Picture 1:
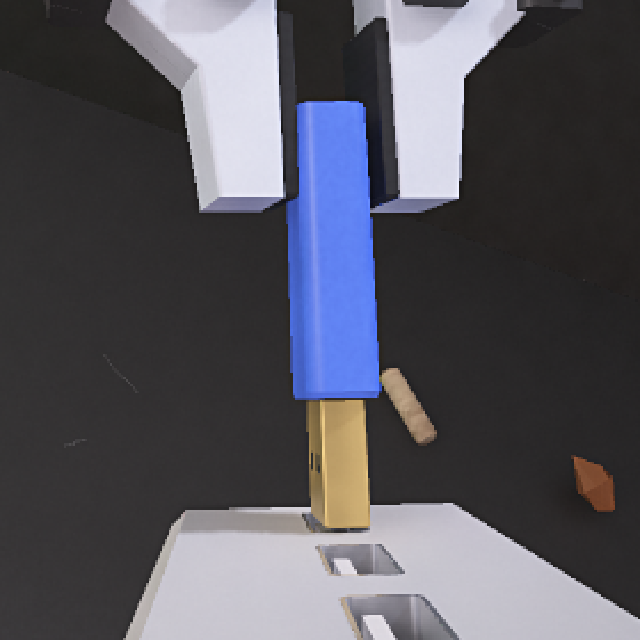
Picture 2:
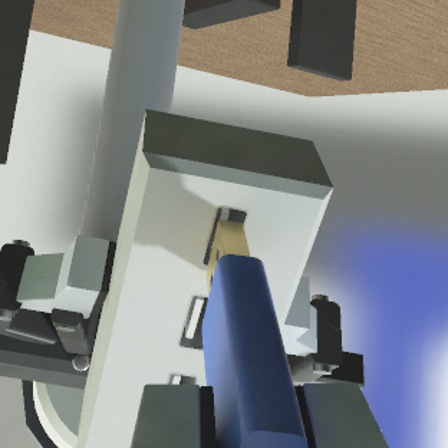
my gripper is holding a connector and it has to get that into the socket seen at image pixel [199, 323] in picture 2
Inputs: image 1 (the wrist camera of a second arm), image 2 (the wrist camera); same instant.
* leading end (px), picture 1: (339, 521)
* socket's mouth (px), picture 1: (357, 559)
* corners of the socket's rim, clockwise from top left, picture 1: (319, 546), (377, 544), (400, 574), (333, 575)
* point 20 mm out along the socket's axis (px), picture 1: (344, 314)
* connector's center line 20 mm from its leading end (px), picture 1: (330, 321)
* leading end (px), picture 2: (224, 248)
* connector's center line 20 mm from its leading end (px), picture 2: (237, 334)
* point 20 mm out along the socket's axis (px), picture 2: (204, 420)
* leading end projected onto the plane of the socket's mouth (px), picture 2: (224, 247)
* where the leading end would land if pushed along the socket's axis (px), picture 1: (339, 524)
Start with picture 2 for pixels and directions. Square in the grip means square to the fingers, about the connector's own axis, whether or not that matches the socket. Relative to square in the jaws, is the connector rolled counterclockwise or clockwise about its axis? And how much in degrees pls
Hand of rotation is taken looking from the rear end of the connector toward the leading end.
11° clockwise
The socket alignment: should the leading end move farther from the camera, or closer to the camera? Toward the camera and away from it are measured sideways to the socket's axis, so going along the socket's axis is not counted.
farther
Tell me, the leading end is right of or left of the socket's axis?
right
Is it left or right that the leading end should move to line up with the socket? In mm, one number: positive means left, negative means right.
+5.7
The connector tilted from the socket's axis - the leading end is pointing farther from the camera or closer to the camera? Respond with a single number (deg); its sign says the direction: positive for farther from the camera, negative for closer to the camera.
+2
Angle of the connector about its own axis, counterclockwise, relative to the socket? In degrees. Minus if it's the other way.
+2
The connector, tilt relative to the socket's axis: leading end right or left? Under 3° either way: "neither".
neither
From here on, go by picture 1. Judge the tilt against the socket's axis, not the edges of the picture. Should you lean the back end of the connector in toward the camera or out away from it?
toward
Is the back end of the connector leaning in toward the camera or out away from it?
away
